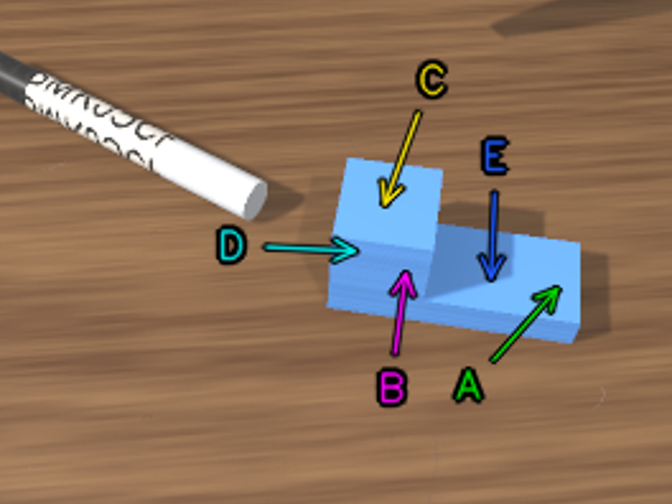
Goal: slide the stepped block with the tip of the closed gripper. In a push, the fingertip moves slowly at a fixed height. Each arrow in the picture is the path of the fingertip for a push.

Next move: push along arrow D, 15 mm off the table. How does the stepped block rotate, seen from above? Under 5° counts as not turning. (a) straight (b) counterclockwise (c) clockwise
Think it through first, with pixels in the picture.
The push goes from (266, 247) to (354, 251).
In the picture, it goes mostly right.
The center of mass is at (423, 254).
The push's line passes through the center of mass.
Pushing right, through the center of mass, slides it with almost no turn.
Answer: a
